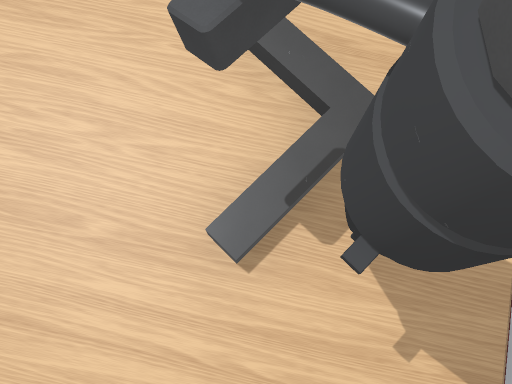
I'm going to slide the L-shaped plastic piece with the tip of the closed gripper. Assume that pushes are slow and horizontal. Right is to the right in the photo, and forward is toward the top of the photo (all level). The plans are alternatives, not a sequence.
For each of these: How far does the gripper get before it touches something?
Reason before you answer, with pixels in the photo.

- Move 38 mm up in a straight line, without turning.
Path of the gripper's tip: (363, 231) to (378, 220)
Height above the table: 12 mm to 50 mm
Nothing is in the way.
Answer: All the way

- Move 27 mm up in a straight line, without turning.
Path of the gripper's tip: (363, 231) to (373, 224)
Height above the table: 12 mm to 39 mm
Nothing is in the way.
Answer: All the way
